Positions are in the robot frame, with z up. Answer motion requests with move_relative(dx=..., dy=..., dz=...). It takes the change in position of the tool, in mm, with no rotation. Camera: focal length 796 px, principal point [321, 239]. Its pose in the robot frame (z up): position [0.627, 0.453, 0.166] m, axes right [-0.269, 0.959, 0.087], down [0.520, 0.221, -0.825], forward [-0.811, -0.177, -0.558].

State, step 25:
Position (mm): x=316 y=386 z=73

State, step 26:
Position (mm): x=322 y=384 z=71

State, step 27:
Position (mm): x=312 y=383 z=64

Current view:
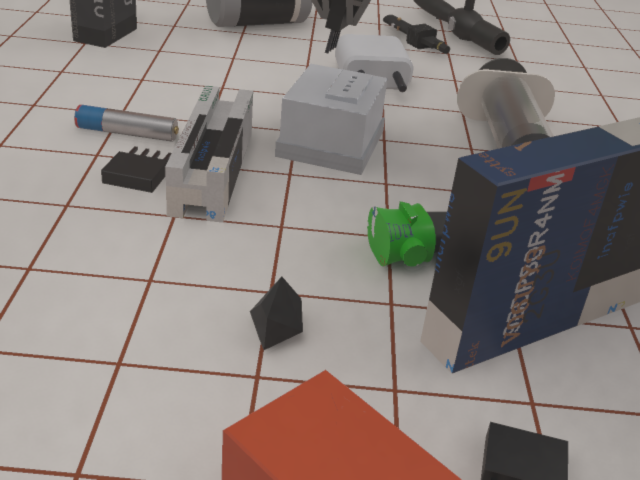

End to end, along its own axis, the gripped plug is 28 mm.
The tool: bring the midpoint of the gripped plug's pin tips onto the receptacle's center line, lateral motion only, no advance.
move_relative(dx=-9, dy=8, dz=0)

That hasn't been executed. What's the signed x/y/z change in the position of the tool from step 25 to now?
x=-4 y=-3 z=-9

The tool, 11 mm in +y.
move_relative(dx=0, dy=11, dz=0)
